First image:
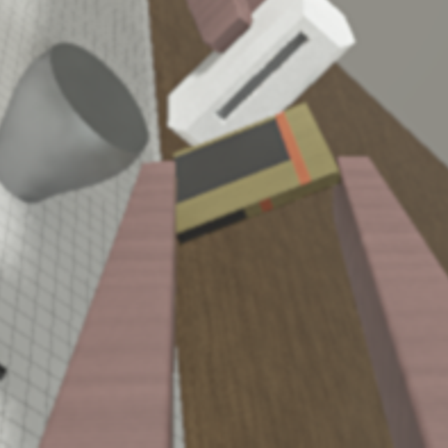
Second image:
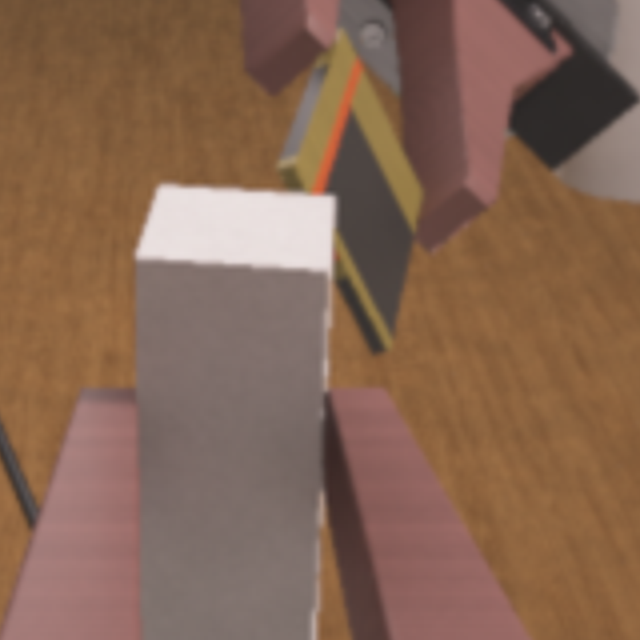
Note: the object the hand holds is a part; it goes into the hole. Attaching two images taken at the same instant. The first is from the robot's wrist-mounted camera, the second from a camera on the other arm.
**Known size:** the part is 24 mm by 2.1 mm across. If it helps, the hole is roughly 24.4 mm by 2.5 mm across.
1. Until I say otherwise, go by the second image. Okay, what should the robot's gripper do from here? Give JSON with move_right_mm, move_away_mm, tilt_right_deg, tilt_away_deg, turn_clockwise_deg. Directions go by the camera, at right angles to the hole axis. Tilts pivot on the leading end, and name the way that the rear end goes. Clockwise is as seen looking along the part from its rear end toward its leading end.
{"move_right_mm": -5.5, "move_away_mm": -2.0, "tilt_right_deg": -6, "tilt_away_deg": 9, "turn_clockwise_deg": -26}

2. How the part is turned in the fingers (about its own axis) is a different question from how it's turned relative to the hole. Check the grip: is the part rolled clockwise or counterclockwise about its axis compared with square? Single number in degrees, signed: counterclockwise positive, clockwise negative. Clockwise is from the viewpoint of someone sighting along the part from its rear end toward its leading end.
+20.1

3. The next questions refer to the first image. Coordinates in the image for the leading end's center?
(241,133)

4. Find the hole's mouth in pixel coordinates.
(261,77)

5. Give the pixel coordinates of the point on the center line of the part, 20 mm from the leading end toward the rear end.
(251,175)

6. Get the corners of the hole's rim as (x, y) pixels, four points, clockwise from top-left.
(215,114), (300,31), (309,39), (223,121)

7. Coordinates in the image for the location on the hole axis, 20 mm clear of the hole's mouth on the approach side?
(270,126)

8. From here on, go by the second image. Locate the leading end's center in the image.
(334,263)

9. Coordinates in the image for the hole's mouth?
(265,364)

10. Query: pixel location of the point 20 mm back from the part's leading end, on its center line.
(361,164)

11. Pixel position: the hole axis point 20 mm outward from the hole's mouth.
(279,263)

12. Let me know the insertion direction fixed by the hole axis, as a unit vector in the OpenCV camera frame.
[-0.15, 0.29, -0.95]

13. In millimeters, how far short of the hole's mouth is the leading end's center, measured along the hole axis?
25.8 mm

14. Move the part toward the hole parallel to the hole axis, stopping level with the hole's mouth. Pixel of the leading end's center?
(324,392)

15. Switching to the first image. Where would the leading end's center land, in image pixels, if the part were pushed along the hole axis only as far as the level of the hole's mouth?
(234,68)
